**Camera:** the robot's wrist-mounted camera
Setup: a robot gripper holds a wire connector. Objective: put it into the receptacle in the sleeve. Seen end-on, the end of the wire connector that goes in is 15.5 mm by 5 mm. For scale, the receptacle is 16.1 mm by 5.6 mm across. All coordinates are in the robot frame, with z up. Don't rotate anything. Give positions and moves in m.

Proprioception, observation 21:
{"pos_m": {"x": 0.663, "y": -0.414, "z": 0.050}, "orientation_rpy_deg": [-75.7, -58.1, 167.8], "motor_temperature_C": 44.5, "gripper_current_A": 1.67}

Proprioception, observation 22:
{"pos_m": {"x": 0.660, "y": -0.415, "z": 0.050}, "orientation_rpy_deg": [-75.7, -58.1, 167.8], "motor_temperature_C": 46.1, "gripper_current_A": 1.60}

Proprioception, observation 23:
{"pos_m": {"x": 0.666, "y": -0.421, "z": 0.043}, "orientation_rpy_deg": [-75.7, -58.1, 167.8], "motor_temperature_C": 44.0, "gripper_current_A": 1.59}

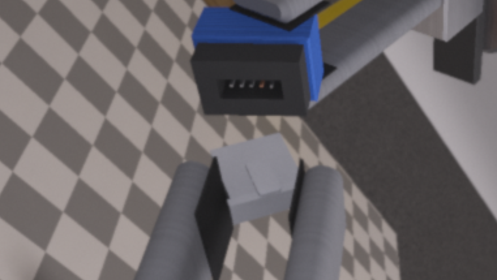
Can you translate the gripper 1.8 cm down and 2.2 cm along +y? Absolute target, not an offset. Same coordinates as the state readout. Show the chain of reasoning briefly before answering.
Now at {"x": 0.666, "y": -0.421, "z": 0.043}
Move by {"x": 0.000, "y": 0.022, "z": -0.018}
x: 0.666 + 0.000 = 0.666
y: -0.421 + 0.022 = -0.399
z: 0.043 - 0.018 = 0.025
So: {"x": 0.666, "y": -0.399, "z": 0.025}
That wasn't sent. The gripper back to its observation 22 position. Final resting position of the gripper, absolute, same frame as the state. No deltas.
{"x": 0.660, "y": -0.415, "z": 0.050}
